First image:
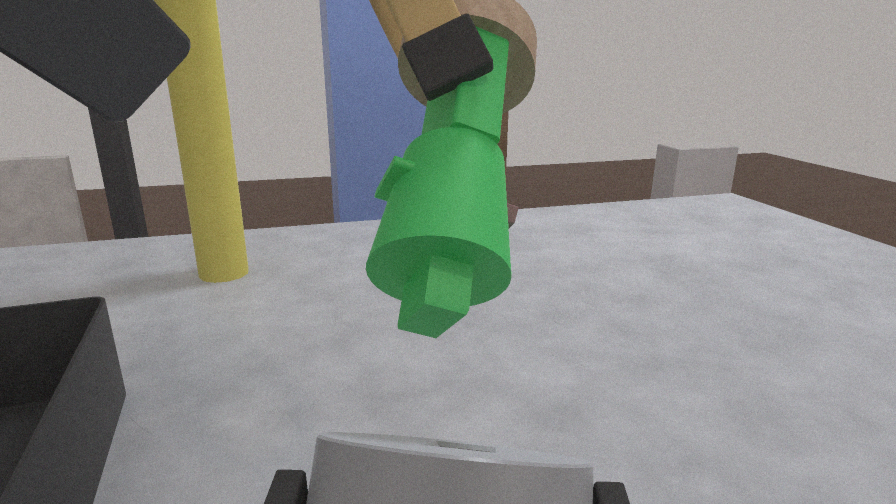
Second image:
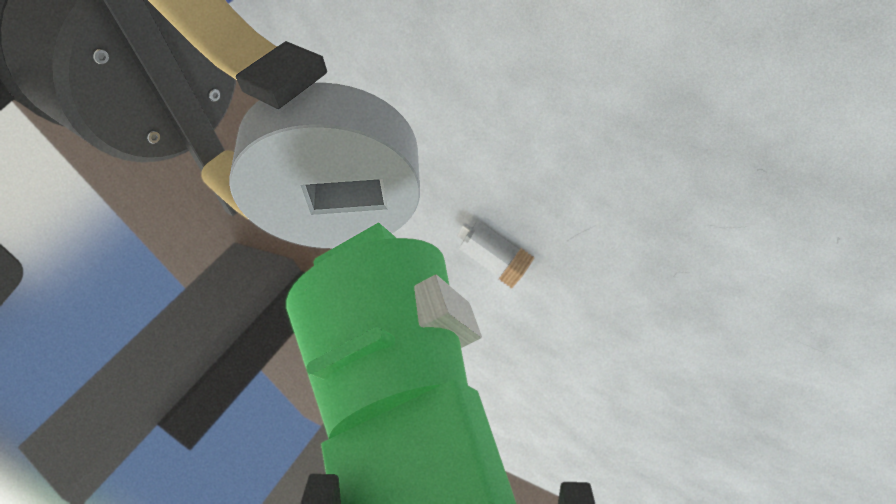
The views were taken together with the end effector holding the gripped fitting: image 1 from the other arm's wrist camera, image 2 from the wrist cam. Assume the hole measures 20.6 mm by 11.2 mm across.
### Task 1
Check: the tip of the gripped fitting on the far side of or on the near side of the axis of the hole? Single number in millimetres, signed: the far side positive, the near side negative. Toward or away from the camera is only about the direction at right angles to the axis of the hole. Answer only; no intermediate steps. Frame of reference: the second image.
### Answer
-10.6
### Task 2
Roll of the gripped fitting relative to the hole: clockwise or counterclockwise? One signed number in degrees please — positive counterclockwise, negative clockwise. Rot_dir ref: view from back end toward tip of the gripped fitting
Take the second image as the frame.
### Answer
25.1
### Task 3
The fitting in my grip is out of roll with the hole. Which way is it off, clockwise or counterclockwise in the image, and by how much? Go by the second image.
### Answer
Counterclockwise, by 25.1°.
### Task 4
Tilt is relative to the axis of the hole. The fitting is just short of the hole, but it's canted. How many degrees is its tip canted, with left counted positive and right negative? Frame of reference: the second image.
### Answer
+12.2°
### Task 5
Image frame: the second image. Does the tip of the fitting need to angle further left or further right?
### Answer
Further right
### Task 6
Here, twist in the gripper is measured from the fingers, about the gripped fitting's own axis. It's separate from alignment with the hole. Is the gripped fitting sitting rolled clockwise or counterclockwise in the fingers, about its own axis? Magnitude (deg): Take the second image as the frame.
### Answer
counterclockwise, 26.7 degrees
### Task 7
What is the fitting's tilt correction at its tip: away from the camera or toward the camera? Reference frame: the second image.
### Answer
The tip needs 2.1° toward the camera.
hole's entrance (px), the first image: [462, 446]
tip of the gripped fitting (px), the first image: [430, 322]
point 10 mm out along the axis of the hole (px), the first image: [466, 395]
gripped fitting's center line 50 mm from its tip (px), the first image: [455, 146]
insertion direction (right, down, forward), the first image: [-0.10, 0.96, -0.27]
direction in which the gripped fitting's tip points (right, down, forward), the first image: [-0.12, 0.87, -0.47]
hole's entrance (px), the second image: [345, 197]
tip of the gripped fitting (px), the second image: [357, 248]
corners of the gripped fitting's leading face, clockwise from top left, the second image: [315, 258], [378, 222], [398, 239], [338, 273]
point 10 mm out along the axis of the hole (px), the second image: [344, 225]
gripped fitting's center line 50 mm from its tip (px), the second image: [407, 447]
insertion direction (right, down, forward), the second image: [-0.07, -0.82, 0.57]
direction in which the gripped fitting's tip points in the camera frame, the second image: [-0.29, -0.79, 0.55]
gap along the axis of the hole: 25.2 mm
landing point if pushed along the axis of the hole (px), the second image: [359, 172]
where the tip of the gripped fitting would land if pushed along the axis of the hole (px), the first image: [417, 440]
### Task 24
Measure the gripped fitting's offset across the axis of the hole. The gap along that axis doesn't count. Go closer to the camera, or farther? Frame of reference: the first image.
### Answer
Closer.
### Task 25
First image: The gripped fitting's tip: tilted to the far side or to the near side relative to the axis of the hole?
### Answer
near side
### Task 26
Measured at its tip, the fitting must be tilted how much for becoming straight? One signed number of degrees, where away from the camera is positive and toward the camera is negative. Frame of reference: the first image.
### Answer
+12.3°
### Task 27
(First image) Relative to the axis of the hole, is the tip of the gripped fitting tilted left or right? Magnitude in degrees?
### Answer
left, 1.2 degrees
